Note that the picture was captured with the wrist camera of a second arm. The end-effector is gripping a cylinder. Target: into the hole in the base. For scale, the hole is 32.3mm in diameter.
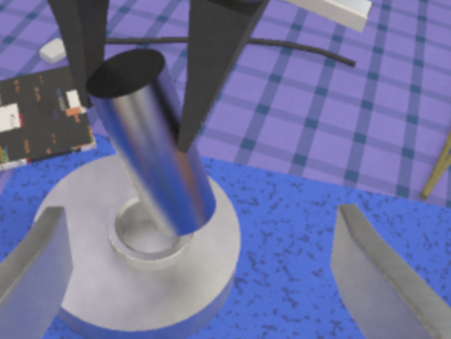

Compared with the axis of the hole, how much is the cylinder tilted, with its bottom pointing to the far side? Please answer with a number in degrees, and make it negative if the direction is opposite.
-8

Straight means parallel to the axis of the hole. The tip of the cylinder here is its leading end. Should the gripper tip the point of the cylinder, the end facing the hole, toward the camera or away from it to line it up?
Away from it

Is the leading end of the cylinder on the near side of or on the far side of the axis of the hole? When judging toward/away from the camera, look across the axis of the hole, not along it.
near side

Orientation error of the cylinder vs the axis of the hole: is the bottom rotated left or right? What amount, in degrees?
17° right

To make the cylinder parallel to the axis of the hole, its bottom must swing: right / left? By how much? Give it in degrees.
17° left

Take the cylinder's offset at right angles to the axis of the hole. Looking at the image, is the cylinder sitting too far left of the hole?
No
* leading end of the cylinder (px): [183, 209]
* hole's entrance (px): [150, 223]
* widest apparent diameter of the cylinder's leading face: 69 px
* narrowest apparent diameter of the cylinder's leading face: 49 px
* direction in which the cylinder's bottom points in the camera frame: [0.24, 0.71, 0.66]
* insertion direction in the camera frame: [-0.06, 0.65, 0.76]
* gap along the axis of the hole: 25 mm
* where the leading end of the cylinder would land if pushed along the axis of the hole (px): [182, 238]
